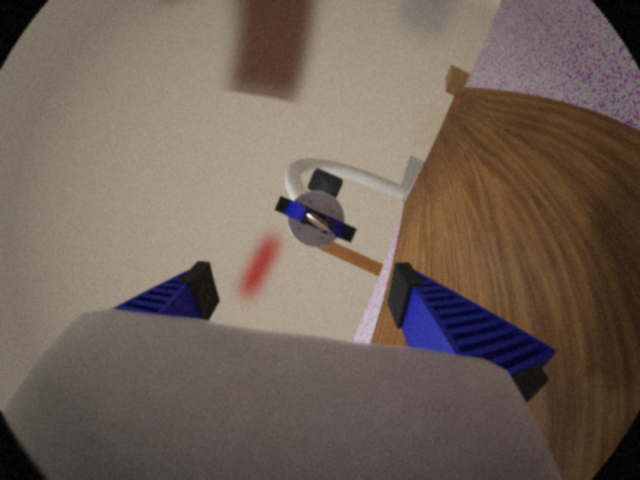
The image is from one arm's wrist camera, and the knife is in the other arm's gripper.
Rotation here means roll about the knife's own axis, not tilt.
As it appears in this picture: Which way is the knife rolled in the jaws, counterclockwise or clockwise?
clockwise
